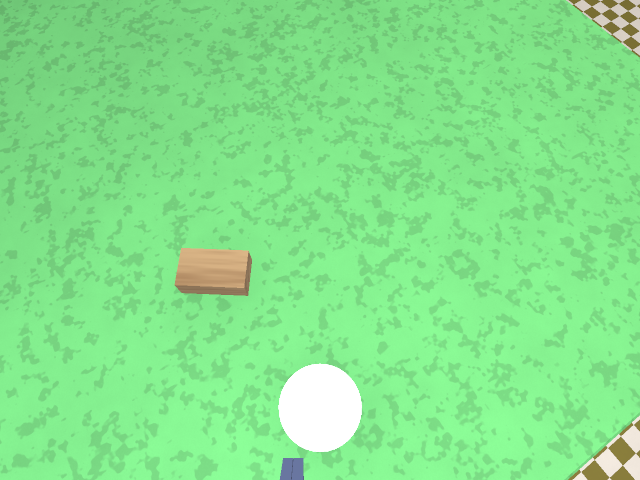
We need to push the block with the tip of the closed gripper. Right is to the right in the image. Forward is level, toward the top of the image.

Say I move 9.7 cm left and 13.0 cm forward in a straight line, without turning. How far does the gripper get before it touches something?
All the way
